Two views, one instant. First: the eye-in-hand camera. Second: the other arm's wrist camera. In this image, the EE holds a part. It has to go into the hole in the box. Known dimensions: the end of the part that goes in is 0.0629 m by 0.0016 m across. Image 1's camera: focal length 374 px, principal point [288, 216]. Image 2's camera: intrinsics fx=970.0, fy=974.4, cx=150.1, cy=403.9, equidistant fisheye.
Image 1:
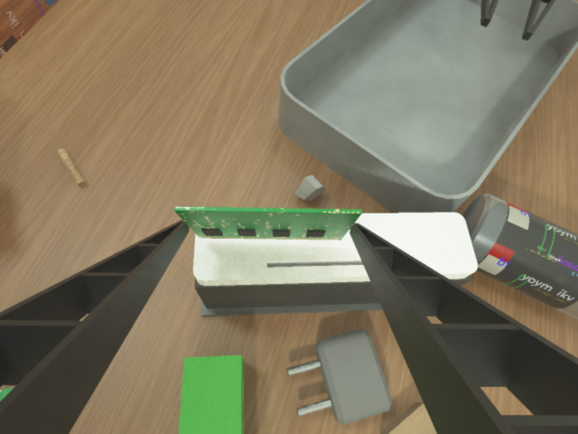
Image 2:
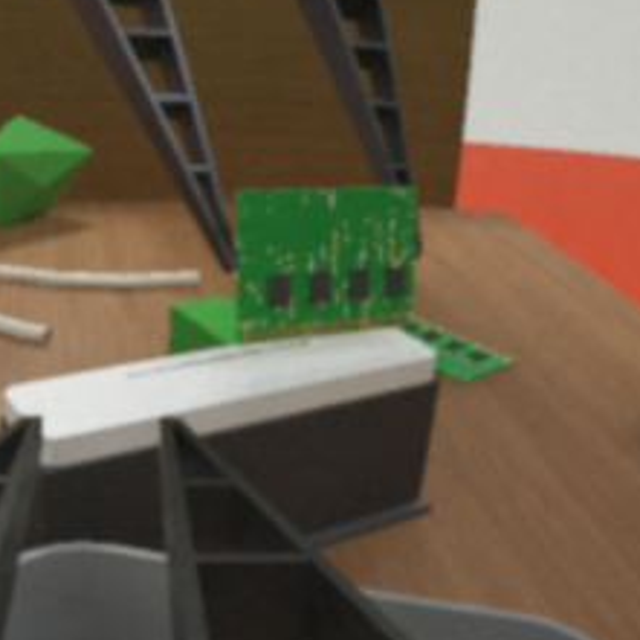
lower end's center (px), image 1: [270, 237]
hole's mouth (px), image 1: [337, 263]
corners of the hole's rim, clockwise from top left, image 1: [268, 262], [402, 259], [403, 263], [268, 266]
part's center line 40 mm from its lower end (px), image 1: [268, 212]
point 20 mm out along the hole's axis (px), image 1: [346, 246]
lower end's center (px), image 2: [329, 334]
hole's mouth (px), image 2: [224, 357]
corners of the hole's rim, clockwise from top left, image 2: [127, 374], [307, 340], [311, 342], [130, 377]
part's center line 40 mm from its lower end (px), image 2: [331, 199]
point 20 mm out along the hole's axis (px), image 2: [228, 293]
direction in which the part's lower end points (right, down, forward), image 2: [0.02, 0.96, 0.27]
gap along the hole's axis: 6.4 mm
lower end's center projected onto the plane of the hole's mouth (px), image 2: [327, 354]
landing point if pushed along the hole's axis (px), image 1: [270, 243]

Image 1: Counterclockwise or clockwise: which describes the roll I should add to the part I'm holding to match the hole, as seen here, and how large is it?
Counterclockwise, 2.7°.

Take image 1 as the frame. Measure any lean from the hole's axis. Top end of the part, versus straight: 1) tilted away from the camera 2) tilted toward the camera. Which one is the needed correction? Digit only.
1

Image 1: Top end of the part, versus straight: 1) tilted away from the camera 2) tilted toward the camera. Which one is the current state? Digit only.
2

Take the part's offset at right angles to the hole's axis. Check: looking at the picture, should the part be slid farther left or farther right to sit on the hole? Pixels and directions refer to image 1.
Farther right

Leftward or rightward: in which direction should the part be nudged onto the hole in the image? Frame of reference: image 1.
Rightward
